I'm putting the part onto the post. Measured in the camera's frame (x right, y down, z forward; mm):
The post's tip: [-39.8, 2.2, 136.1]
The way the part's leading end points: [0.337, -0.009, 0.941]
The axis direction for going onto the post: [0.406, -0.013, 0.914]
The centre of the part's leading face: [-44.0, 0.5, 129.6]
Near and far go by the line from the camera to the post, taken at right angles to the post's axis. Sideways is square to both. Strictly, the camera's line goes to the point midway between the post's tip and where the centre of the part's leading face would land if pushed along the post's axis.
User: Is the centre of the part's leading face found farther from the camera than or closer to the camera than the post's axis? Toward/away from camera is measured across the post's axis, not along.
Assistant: Farther
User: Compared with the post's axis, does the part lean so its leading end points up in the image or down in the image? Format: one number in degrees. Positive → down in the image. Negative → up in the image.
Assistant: 0
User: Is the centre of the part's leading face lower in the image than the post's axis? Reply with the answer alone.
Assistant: No
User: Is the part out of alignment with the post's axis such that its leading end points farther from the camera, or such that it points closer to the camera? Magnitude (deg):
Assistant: 4° farther
